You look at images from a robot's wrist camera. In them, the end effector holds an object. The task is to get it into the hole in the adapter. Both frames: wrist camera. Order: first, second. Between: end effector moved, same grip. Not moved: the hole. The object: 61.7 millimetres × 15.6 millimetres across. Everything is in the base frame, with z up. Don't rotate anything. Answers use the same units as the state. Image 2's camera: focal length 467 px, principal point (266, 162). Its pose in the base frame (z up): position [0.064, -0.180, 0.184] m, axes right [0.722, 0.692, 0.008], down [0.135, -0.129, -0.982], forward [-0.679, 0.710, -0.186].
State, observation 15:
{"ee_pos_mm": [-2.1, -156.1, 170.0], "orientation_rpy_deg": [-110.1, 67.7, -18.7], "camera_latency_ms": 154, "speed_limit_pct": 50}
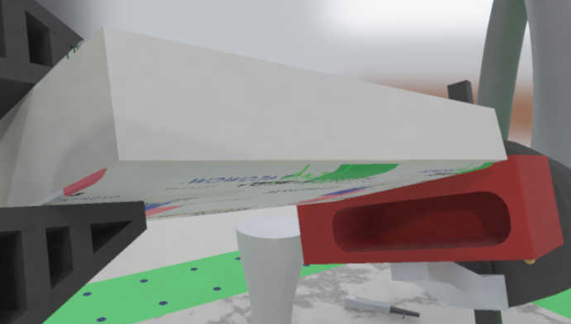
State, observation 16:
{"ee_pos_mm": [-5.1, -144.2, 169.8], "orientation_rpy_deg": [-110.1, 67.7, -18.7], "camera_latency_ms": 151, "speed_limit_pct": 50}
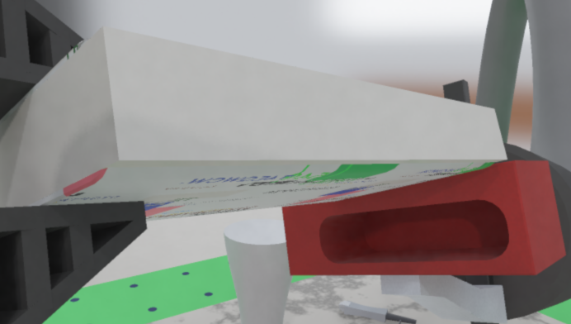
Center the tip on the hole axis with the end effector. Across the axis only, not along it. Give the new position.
[-2.2, -147.1, 147.4]
